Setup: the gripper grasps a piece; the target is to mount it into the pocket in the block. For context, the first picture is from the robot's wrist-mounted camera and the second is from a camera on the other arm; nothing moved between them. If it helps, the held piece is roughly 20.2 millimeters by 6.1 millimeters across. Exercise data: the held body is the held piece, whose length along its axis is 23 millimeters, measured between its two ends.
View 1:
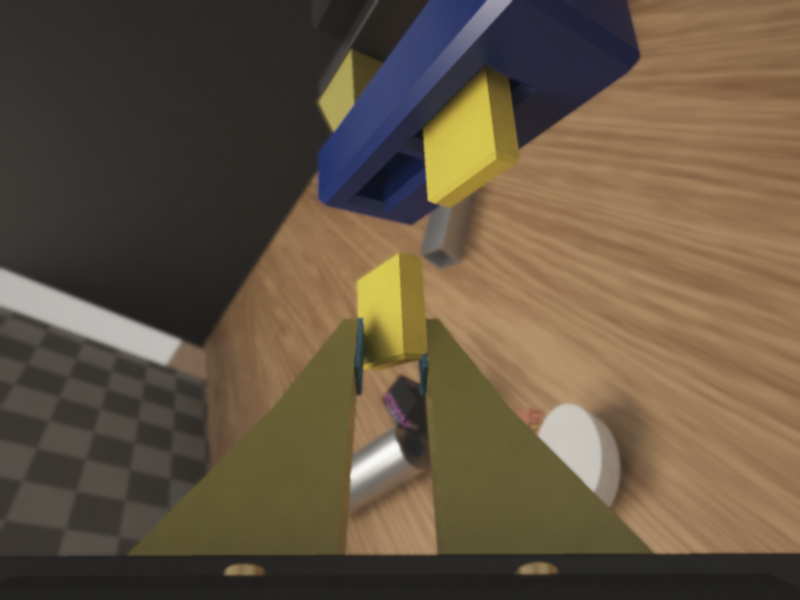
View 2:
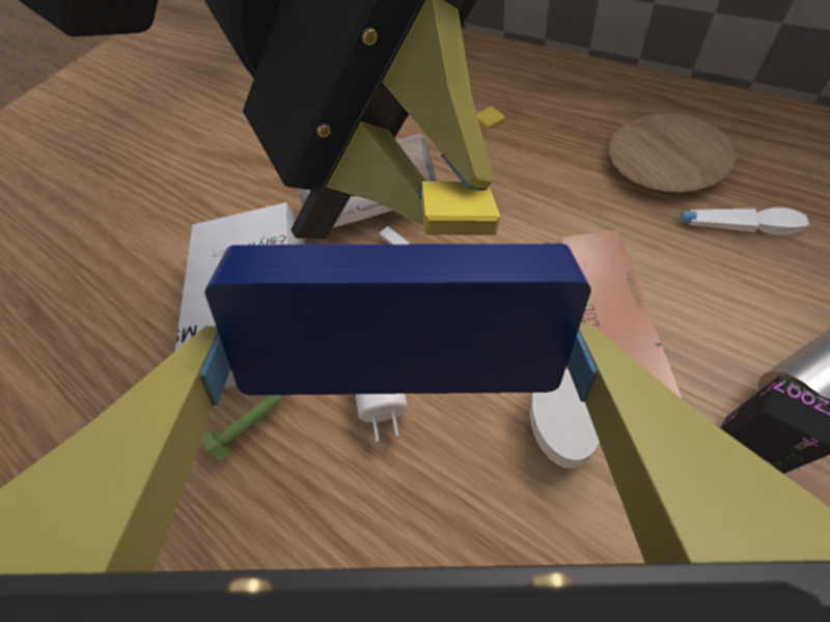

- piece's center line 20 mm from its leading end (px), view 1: [390, 349]
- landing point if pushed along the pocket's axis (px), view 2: [472, 276]

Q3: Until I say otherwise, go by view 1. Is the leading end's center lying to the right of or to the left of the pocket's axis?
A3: left

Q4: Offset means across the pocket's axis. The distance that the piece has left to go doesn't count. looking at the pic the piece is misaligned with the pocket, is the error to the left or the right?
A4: to the left
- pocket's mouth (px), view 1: [391, 186]
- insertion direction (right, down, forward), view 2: [0.02, 0.64, -0.77]

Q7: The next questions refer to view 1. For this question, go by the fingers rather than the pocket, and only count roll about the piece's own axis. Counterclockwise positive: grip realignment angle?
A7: +30°

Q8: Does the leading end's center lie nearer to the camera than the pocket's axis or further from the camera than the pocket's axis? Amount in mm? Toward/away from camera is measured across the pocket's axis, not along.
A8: nearer, 2.6 mm
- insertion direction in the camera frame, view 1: [-0.04, -0.96, 0.28]
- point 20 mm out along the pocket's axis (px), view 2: [466, 242]
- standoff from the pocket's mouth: 23.2 mm
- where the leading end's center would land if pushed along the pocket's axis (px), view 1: [384, 181]
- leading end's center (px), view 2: [462, 227]
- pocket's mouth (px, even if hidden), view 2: [476, 286]
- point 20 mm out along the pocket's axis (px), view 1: [394, 258]
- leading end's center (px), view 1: [387, 266]
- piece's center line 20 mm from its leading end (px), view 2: [455, 194]
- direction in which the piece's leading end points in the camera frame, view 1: [-0.04, -0.96, 0.28]
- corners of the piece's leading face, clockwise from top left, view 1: [362, 277], [399, 252], [415, 255], [376, 279]

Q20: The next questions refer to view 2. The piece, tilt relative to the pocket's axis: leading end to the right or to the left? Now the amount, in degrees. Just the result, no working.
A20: 0°
